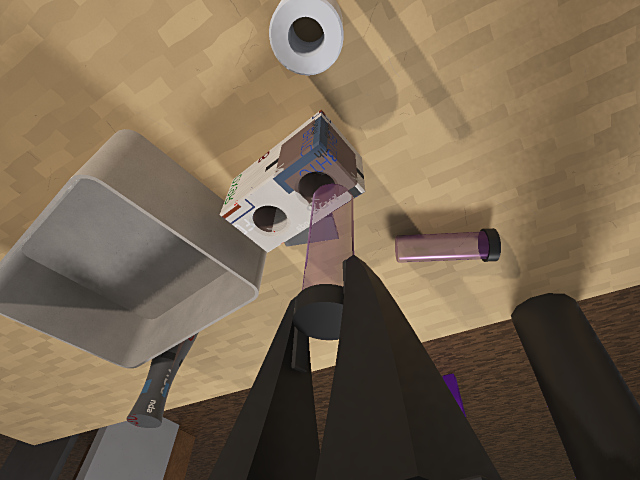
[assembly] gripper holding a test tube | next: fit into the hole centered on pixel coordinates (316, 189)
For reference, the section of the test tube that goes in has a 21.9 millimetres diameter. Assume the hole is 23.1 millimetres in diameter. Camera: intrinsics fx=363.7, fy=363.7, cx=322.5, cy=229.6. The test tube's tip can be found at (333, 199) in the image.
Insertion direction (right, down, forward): [0.03, -0.66, 0.75]
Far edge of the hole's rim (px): (316, 204)
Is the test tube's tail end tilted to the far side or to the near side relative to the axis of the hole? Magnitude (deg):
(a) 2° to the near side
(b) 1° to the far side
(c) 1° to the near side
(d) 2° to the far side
d
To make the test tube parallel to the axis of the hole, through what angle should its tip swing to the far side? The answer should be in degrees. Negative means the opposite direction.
2
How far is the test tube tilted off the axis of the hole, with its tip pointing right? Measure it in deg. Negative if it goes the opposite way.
1
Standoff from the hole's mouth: 24 mm
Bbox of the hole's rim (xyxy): [297, 173, 335, 204]
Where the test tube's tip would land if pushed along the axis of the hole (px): (333, 174)
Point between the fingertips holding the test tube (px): (325, 280)
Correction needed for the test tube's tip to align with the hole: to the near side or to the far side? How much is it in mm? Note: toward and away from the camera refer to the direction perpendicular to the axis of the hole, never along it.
11 mm to the far side
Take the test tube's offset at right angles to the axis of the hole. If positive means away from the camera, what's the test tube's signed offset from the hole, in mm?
-11 mm
